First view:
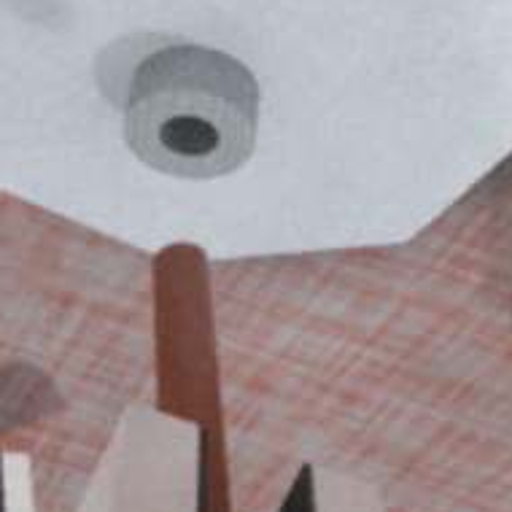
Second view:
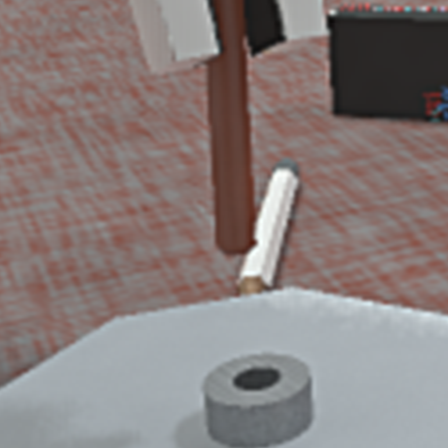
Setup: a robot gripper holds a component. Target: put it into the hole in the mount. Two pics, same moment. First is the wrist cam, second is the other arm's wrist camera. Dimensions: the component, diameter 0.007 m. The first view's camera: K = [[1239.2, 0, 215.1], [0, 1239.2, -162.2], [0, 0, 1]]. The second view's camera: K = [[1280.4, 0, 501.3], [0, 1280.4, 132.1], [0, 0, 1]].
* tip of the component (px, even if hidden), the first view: (180, 256)
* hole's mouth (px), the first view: (188, 136)
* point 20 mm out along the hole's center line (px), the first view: (171, 259)
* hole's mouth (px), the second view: (257, 378)
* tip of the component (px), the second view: (237, 253)
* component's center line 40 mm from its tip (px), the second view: (223, 20)
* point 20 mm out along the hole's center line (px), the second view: (247, 274)
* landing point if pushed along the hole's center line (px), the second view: (248, 368)
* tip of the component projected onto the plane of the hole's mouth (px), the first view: (198, 116)
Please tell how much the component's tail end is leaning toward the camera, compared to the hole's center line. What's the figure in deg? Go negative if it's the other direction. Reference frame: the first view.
+10.2
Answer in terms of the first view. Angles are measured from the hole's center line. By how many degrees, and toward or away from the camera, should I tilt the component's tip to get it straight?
10.2 degrees, toward the camera.
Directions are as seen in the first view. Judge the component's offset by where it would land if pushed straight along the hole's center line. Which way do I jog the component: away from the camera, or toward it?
away
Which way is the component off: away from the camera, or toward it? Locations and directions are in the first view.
toward
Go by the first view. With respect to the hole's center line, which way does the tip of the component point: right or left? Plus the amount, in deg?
left, 8.4°
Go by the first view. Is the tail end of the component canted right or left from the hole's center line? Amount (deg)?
right, 8.4°
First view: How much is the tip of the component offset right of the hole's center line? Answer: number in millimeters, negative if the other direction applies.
+1
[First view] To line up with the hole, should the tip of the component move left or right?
left
